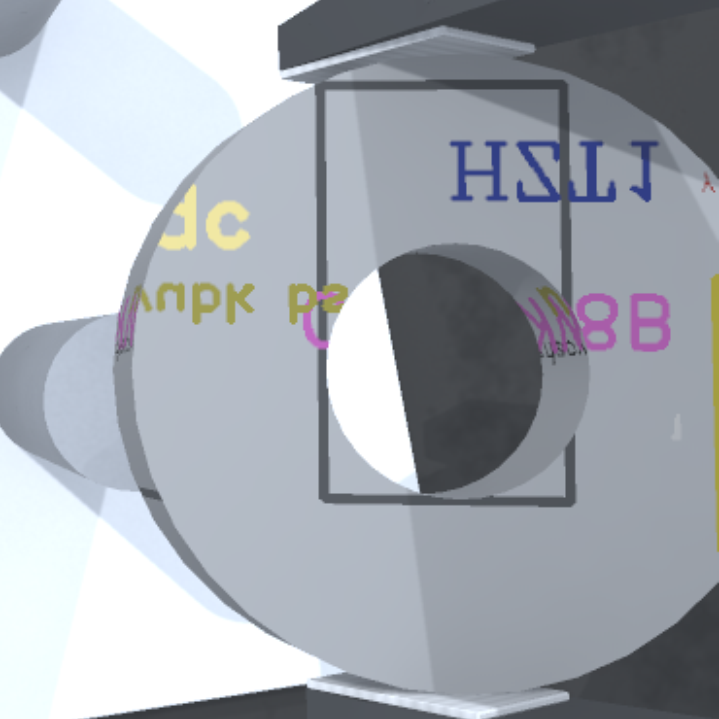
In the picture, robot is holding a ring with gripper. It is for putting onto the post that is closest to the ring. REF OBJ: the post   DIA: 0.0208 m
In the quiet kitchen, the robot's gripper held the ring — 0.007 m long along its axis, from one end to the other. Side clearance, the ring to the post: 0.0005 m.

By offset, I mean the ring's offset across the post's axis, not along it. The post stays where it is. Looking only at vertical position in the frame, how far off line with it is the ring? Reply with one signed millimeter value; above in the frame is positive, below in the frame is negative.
+4.9 mm
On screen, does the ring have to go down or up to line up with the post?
Down
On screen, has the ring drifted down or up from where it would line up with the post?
Up
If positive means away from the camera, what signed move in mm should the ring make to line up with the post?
-17.4 mm
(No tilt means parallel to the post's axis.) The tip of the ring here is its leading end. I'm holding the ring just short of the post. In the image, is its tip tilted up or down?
Down
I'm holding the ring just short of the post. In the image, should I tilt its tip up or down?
Up
